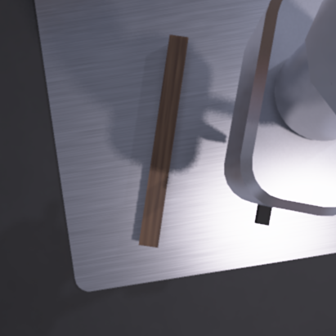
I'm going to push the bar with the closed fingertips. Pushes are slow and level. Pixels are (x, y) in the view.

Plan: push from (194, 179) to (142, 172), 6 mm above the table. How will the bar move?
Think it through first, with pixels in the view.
In the view, it goes mostly left.
The center of mass is at (164, 141).
The push's line passes below the center of mass.
Pushing left, below the center of mass, turns it clockwise.
Answer: It slides, and turns clockwise by about 20° (seen from above).
